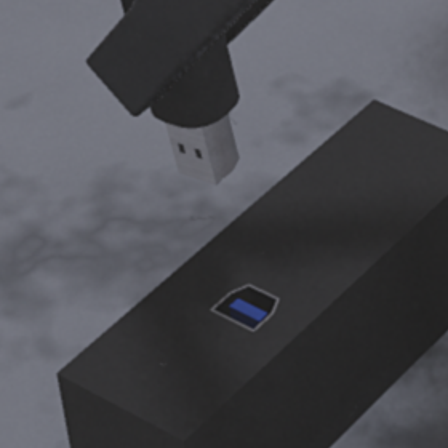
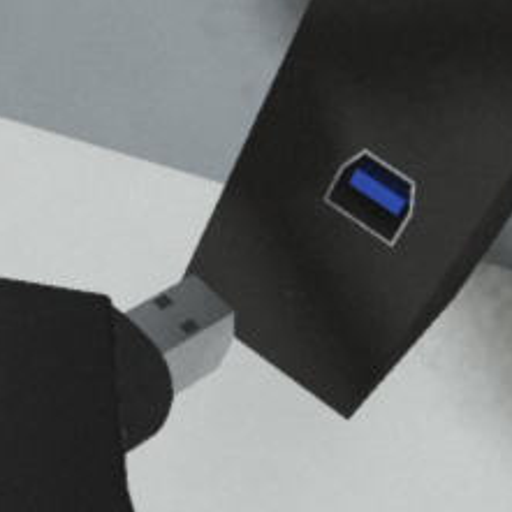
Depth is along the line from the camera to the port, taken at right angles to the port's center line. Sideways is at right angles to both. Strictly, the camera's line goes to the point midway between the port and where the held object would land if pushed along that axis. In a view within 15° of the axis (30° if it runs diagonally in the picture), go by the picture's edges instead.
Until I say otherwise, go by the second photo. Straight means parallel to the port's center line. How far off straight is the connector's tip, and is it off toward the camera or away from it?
3°, toward the camera

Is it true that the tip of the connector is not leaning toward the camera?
No

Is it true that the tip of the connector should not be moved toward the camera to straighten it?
Yes

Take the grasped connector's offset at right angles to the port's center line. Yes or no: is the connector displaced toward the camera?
No

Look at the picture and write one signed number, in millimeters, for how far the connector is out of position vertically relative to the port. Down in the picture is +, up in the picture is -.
-2.7 mm

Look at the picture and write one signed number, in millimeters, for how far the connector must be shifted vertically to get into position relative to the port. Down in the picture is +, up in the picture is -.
+2.7 mm

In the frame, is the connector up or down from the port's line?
It's up from the line in the frame.

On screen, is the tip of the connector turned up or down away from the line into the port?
down

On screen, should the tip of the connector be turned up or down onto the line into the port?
up

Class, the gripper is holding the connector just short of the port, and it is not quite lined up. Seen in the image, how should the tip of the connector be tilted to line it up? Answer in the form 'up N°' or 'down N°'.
up 9°
